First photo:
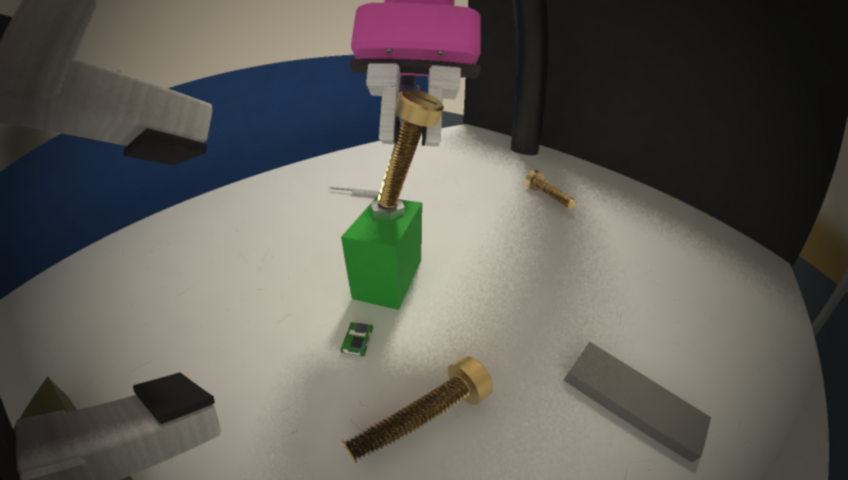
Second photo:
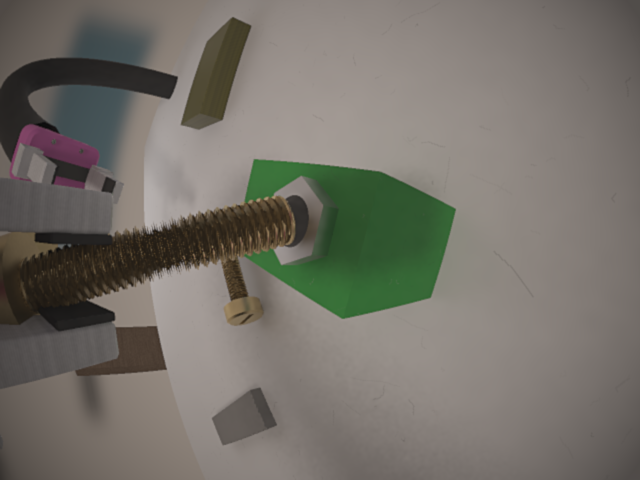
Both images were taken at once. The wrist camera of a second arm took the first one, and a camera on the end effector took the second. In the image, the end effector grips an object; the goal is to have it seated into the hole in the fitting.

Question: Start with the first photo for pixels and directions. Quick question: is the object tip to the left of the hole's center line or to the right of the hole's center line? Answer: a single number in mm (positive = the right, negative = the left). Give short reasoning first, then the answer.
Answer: Tip at (387, 201), hole at (387, 204)
Gap along the axis ≈ 2.8 mm
Pushed straight in, it lands at (387, 204)
Its miss has a component of 0.0 px to the right
Scale that way ≈ 1.23 px/mm
Offset = 0.0 / 1.23 = 0.0 mm
Answer: 0.0

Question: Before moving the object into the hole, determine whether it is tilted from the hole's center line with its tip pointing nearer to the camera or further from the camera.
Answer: Further

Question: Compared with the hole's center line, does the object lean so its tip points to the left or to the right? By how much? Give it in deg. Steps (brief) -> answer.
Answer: Tip at (387, 201)
50 mm back along its center line: (404, 150)
If it were straight, that would be at (385, 141)
The difference has a component of 18.5 px to the right
At about 1.38 px/mm, that's 18.5 / 1.38 = 13.4 mm
Its tail end leans asin(13.4 / 50) = 16° that way, so its tip points to the left
Answer: Left, 16°
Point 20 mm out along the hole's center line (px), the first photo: (386, 181)
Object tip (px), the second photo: (284, 219)
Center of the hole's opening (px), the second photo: (291, 220)
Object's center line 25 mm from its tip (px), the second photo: (204, 238)
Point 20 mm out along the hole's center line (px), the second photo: (234, 213)
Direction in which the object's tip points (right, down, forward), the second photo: [0.83, -0.23, 0.51]
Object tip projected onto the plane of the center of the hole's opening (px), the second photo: (291, 220)

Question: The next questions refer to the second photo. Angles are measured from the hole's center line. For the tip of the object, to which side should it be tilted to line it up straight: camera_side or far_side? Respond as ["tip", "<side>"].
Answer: ["tip", "far_side"]

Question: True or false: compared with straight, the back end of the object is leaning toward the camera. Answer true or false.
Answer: false

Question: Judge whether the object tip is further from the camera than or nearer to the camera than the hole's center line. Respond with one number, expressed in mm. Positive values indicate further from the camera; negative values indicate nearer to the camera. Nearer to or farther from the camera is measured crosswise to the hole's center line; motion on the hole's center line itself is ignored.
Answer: 0.0
